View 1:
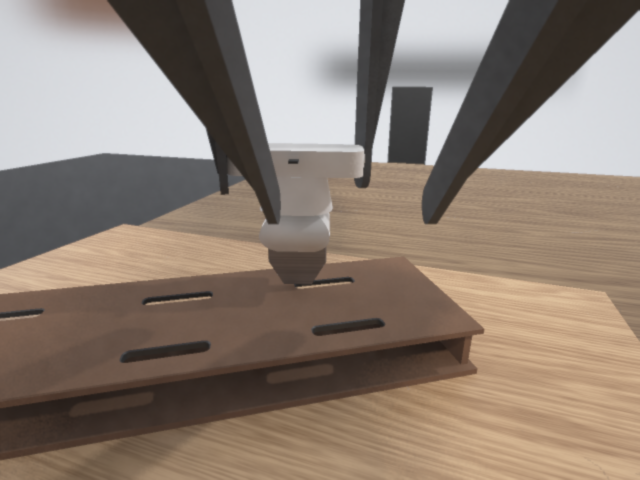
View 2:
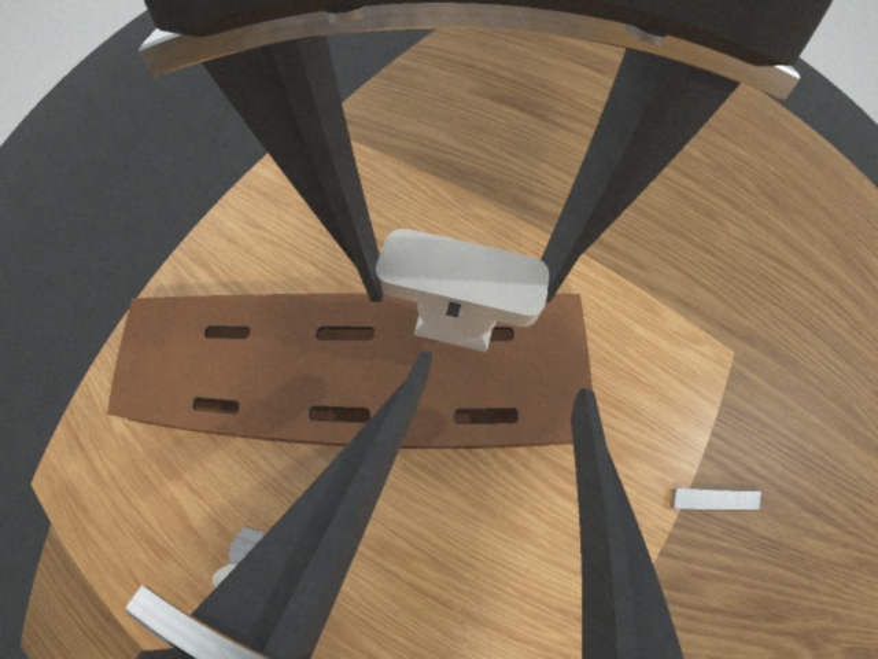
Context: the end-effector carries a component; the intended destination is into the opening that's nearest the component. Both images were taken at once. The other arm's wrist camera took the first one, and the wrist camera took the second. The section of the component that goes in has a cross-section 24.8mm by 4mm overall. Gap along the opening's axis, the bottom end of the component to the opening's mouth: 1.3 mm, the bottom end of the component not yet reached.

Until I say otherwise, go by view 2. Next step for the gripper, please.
Roll the component 14.4° anticlockwise, as seen from its tail end. Move the component 12.0 mm to the right and 3.2 mm further from the camera. Then push it straight in.
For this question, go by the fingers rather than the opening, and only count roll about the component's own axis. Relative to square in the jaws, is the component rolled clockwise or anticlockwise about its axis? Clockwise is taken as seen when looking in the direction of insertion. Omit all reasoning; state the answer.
clockwise
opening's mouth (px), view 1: (324, 282)
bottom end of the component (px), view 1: (297, 283)
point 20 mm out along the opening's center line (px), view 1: (325, 240)
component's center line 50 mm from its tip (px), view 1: (296, 170)
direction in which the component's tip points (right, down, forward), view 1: [-0.02, 0.93, 0.37]
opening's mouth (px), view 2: (483, 333)
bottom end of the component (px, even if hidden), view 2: (456, 333)
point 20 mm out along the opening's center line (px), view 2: (489, 316)
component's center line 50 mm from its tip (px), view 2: (461, 282)
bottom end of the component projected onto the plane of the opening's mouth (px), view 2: (455, 334)
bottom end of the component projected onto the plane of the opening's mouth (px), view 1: (297, 285)
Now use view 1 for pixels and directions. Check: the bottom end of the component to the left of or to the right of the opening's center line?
left
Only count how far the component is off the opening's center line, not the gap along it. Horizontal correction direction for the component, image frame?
right
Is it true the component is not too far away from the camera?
Yes
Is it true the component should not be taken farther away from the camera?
No
